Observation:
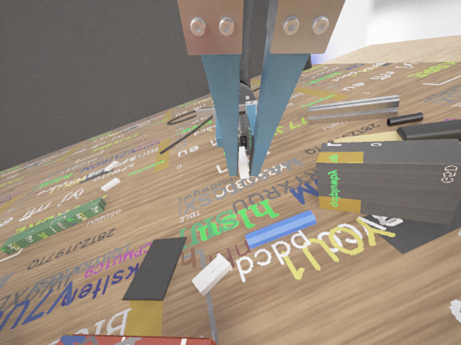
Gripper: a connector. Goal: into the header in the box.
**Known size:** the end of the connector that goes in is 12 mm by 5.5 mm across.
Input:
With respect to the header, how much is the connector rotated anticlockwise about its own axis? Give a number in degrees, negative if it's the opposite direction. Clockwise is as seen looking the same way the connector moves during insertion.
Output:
5

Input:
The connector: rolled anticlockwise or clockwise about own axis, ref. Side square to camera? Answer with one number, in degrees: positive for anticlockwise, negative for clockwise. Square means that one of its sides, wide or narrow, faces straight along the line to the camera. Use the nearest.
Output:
6

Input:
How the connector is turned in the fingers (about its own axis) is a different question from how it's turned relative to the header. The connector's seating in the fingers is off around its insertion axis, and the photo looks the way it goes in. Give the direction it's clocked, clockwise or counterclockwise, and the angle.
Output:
counterclockwise, 11°

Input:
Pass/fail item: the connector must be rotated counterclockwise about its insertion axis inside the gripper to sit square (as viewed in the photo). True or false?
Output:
False

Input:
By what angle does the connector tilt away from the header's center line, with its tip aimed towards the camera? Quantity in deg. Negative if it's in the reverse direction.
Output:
0
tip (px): (242, 153)
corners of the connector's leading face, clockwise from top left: (237, 147), (244, 146), (246, 159), (240, 160)
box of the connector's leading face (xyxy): [237, 146, 246, 160]
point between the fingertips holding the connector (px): (243, 170)
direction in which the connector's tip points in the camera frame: [0.01, -0.54, 0.84]
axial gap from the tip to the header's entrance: 21.1 mm
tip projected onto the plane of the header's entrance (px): (241, 142)
